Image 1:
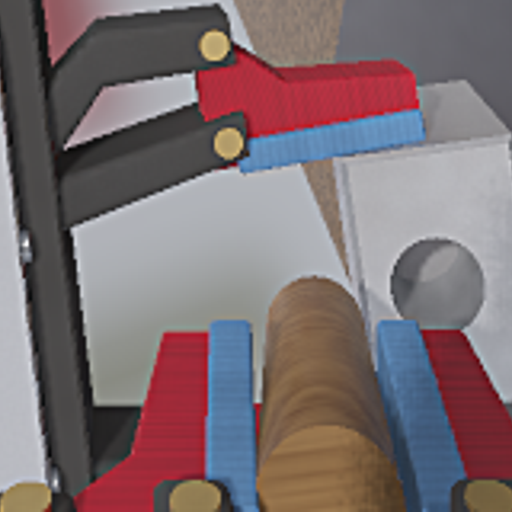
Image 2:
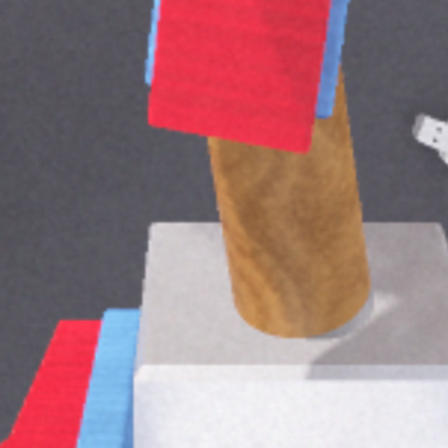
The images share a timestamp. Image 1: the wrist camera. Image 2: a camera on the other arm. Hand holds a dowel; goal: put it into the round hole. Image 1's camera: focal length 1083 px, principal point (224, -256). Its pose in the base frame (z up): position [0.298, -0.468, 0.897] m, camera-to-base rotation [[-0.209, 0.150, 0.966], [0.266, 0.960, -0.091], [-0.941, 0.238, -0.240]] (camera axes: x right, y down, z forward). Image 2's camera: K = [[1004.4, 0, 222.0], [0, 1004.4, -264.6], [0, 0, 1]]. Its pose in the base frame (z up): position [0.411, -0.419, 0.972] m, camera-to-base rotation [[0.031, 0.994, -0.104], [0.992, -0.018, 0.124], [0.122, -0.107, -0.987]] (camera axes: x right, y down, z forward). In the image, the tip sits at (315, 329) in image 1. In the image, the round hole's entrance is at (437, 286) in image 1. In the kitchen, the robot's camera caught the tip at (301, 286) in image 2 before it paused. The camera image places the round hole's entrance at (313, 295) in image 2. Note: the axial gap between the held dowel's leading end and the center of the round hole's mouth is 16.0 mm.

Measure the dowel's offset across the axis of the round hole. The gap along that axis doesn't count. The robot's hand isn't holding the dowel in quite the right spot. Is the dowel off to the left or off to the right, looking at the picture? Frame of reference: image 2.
It's off to the left.
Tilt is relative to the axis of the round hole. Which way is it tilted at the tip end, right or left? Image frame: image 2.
right
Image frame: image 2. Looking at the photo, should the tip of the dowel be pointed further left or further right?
It should be pointed further left.
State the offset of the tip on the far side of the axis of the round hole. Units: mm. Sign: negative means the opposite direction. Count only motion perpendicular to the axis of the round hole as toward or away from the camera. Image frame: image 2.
-19.9
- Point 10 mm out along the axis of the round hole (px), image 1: (449, 314)
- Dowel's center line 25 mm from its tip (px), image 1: (320, 391)
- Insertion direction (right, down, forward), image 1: [0.03, 0.09, 1.00]
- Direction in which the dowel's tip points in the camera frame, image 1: [0.06, 0.23, 0.97]
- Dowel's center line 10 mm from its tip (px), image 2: (287, 195)
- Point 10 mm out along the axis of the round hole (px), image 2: (314, 220)
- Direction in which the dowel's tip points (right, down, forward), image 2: [0.15, 0.98, 0.15]
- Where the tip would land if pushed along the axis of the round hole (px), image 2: (299, 428)
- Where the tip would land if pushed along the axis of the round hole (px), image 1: (309, 283)
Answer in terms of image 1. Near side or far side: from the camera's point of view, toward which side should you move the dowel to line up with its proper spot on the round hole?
Far side
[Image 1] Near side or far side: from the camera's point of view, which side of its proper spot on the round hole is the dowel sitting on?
Near side
